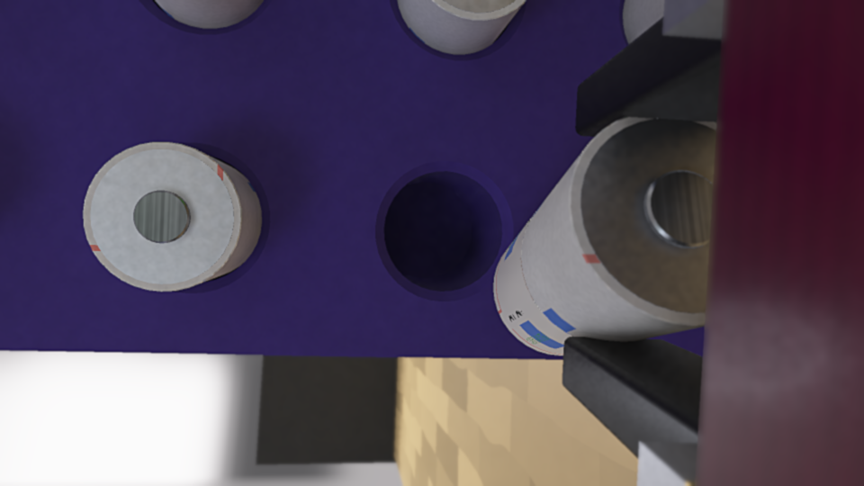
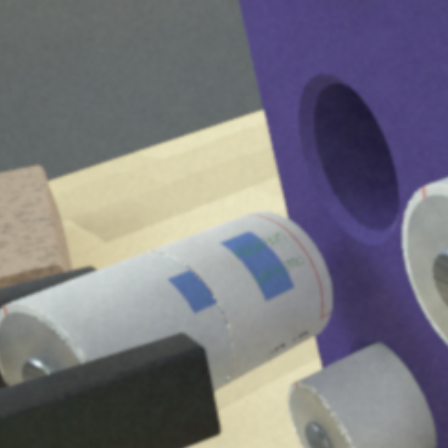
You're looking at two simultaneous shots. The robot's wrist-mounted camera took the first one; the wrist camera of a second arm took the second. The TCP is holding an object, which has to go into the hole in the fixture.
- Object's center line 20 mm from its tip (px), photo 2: (201, 313)
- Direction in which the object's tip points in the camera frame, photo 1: [-0.06, 0.27, 0.96]
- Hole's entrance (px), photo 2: (346, 162)
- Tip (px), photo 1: (556, 290)
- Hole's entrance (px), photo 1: (445, 231)
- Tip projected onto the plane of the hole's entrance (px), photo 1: (535, 283)
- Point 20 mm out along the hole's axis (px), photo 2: (246, 196)
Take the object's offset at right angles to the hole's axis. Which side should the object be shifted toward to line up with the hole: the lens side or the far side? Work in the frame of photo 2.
the lens side
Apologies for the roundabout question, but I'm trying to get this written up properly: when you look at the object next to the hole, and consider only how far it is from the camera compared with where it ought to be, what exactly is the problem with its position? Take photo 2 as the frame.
It's too far from the camera
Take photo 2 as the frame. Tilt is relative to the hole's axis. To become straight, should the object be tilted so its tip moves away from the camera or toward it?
It should be tilted so its tip moves toward the camera.
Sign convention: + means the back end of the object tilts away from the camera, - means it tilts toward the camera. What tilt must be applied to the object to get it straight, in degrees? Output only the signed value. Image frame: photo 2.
+18
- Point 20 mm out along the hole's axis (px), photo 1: (465, 232)
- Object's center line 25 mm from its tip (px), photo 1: (601, 261)
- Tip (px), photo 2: (281, 276)
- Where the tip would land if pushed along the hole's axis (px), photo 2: (335, 254)
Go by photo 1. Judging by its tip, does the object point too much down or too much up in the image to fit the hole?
down
